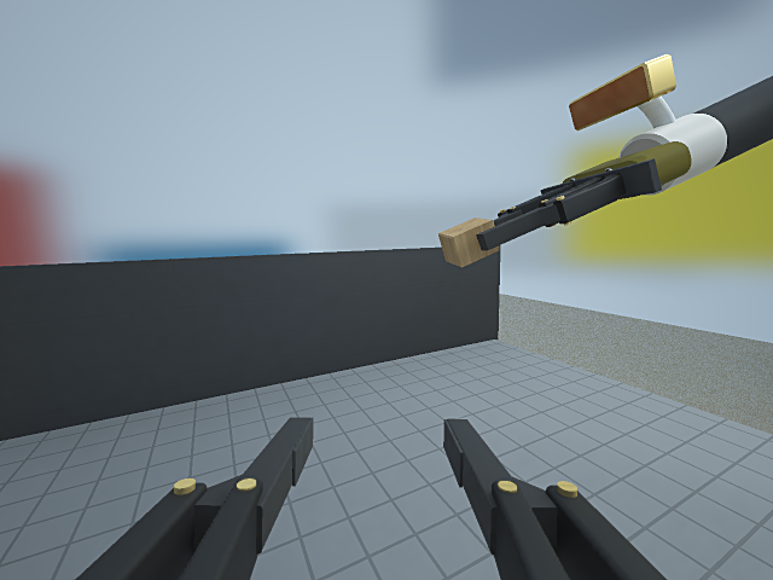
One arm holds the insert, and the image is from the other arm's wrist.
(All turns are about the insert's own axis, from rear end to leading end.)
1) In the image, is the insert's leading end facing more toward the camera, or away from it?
toward
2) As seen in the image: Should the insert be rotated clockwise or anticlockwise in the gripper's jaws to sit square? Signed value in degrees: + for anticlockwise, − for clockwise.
10
